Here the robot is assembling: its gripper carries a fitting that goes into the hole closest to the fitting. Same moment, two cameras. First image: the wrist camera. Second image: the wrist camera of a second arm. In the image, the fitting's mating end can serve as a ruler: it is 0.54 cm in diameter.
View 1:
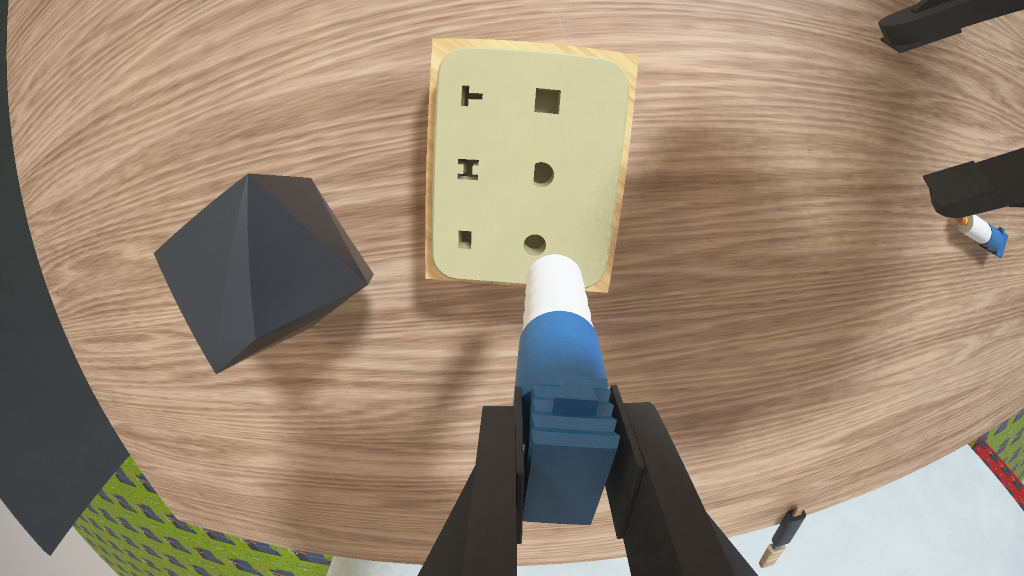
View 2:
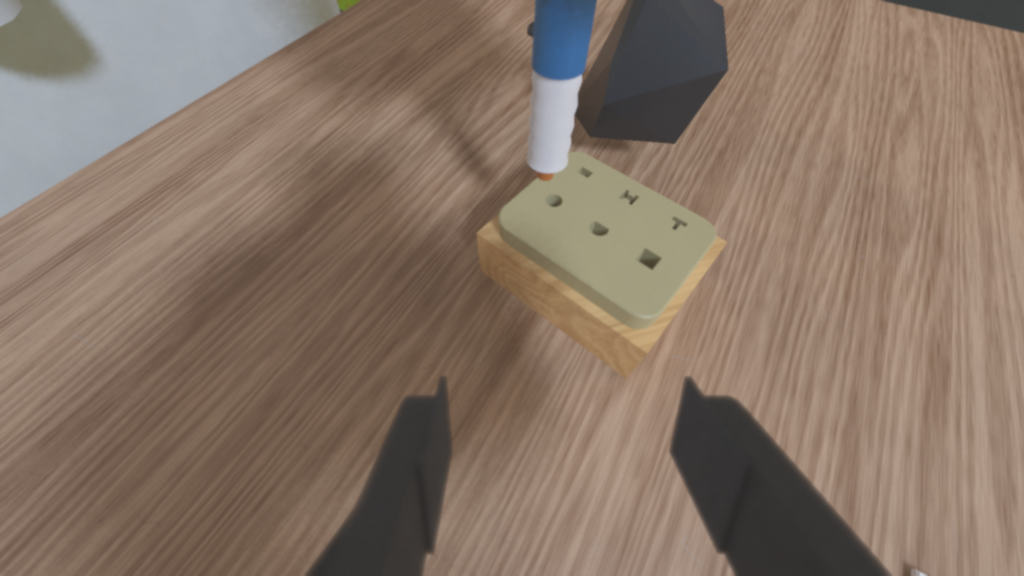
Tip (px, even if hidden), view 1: (553, 270)
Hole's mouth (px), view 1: (534, 245)
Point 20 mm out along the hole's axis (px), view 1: (536, 271)
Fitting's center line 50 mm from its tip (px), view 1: (561, 403)
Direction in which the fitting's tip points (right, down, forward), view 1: [0.07, -0.41, 0.91]
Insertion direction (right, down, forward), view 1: [0.03, -0.40, 0.92]
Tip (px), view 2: (545, 175)
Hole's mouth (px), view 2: (554, 200)
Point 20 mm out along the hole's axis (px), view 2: (560, 155)
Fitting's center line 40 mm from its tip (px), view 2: (560, 43)
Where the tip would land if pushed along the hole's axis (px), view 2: (541, 205)
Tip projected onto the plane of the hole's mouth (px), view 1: (550, 253)

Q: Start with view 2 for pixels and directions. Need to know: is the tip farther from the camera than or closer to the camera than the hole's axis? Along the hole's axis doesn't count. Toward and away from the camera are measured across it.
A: Closer

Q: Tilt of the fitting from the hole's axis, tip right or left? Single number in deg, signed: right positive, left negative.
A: 0

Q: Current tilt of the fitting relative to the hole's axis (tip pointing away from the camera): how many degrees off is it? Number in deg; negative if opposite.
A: -2

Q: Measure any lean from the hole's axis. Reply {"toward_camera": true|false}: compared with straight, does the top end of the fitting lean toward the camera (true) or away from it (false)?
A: {"toward_camera": false}

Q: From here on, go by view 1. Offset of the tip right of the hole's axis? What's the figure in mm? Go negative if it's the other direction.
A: 4.0
